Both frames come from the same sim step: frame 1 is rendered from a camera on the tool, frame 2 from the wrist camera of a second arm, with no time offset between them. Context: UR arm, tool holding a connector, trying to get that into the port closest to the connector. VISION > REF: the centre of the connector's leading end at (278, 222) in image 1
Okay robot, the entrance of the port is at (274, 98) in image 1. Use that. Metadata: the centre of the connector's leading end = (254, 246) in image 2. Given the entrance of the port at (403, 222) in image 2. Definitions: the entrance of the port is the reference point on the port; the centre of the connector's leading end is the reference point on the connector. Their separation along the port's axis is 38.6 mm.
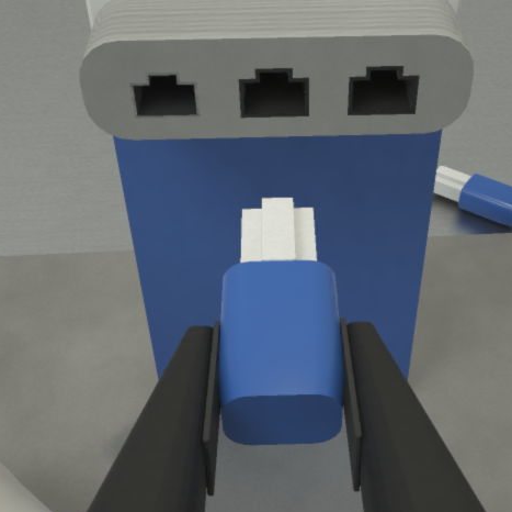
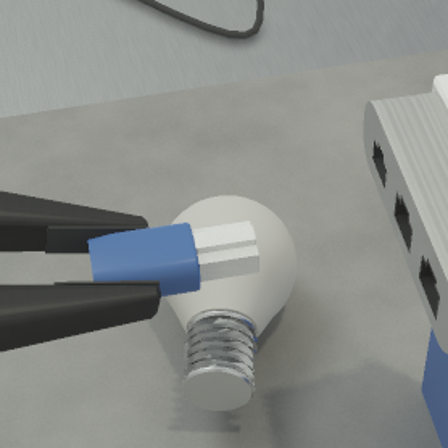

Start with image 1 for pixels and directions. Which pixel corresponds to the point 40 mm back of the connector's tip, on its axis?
(282, 419)
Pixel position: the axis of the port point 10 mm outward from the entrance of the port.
(275, 126)
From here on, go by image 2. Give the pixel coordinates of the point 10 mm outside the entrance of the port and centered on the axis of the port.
(365, 228)
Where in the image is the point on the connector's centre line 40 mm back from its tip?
(93, 272)
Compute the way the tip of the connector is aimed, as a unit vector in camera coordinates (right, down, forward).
[0.97, -0.15, 0.19]
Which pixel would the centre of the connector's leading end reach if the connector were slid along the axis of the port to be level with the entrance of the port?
(403, 222)
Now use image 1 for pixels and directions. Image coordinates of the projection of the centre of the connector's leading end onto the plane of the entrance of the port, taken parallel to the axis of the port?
(274, 97)
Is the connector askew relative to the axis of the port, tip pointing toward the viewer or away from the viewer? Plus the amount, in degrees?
0°
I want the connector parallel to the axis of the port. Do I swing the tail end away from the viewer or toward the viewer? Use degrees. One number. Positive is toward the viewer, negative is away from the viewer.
0
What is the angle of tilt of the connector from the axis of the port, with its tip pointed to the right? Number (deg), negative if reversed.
0
